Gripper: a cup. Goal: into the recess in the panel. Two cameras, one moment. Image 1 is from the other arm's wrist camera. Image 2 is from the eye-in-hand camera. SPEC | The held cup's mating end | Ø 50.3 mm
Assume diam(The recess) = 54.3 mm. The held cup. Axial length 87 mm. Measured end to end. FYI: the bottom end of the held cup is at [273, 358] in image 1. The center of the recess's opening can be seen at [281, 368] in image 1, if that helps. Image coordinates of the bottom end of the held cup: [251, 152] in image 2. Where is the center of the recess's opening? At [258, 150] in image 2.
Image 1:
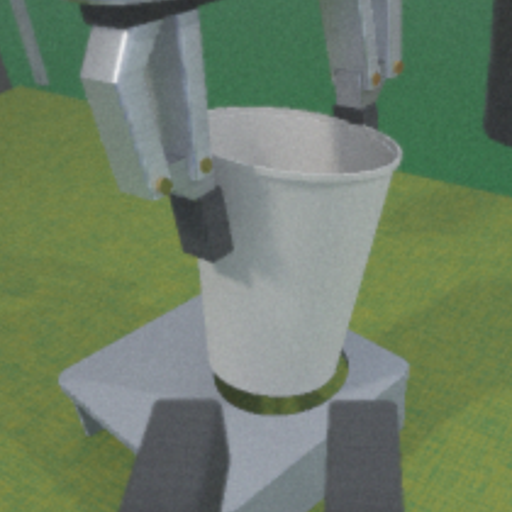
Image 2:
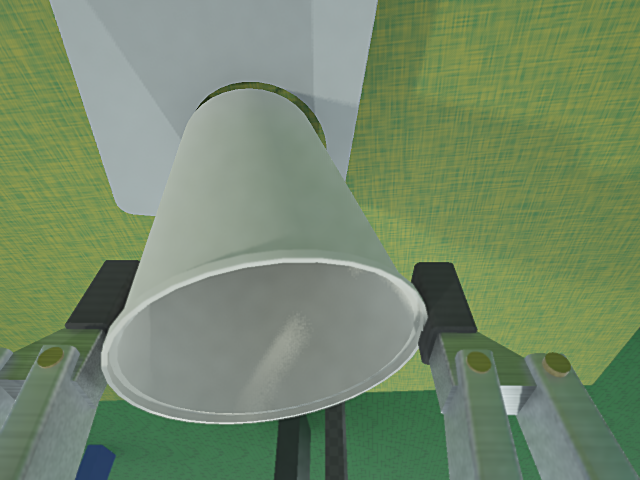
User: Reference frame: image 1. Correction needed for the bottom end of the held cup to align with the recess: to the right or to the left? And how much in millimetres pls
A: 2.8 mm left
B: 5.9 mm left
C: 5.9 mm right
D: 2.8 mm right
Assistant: D

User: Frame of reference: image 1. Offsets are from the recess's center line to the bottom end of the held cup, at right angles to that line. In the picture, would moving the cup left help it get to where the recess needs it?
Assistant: No

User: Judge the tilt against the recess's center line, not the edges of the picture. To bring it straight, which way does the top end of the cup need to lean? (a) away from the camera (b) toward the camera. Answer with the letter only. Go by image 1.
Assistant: b

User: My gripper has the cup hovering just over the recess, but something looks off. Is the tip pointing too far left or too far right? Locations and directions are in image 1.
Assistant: Too far left.

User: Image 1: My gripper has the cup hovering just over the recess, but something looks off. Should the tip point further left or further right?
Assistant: Further right.
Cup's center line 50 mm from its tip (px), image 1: [283, 241]
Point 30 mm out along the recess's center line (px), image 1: [274, 307]
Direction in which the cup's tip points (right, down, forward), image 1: [-0.13, 0.83, 0.55]
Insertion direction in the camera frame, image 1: [0.03, 0.76, 0.65]
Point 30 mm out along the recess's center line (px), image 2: [247, 196]
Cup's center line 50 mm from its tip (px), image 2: [262, 247]
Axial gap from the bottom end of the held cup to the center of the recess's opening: 5.5 mm
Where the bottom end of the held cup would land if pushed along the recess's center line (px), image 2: [253, 145]
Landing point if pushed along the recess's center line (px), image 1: [274, 368]
